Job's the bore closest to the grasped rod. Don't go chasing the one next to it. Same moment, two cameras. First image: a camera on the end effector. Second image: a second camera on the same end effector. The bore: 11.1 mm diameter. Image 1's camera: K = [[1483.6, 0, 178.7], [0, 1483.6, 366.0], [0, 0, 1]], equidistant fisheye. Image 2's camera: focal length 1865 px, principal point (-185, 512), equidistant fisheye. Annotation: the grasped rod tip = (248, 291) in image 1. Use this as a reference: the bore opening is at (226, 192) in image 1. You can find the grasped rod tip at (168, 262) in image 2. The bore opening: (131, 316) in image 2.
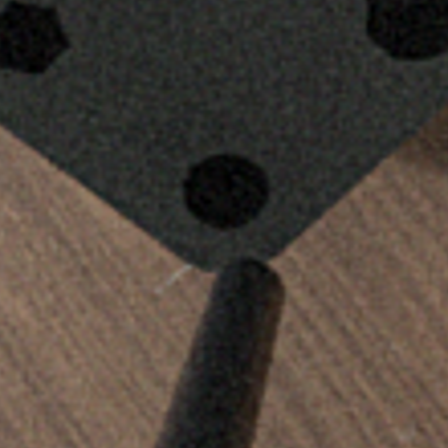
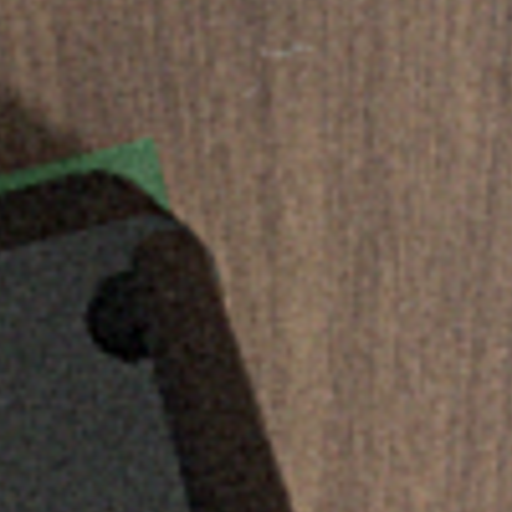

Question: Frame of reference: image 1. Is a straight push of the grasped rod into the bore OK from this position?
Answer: No. Swing the grasped rod's rear end 7° right and 15° to the far side, pivoting on its tip. Move the grasped rod 2 mm left and 8 mm to the near side. Then guide it straight in.
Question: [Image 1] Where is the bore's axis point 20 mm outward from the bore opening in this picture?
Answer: (232, 282)
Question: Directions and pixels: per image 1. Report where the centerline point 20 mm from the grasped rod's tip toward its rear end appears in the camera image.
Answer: (231, 353)
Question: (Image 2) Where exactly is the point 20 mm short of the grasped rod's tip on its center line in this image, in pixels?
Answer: (194, 350)
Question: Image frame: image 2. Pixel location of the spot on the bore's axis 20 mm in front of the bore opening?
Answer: (159, 353)
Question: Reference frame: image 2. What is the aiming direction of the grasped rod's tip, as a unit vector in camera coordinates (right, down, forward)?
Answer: [0.03, -0.56, 0.83]
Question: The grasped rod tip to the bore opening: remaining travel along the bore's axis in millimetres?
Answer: 10 mm
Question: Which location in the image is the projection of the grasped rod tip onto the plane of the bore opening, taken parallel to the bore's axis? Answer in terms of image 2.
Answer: (153, 247)
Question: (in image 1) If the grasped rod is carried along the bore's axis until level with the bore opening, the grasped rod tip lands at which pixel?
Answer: (245, 247)
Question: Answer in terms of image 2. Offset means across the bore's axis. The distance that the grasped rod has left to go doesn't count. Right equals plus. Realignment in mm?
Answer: -2 mm
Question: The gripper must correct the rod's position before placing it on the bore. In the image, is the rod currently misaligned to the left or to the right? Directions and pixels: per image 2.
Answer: To the right
